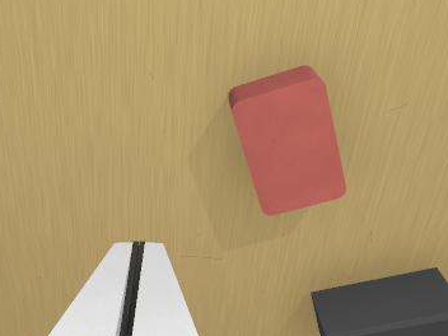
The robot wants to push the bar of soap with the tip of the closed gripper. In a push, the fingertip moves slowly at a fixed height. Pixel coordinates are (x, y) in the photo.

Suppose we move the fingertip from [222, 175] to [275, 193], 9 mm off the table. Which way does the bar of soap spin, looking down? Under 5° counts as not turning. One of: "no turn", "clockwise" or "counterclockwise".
counterclockwise
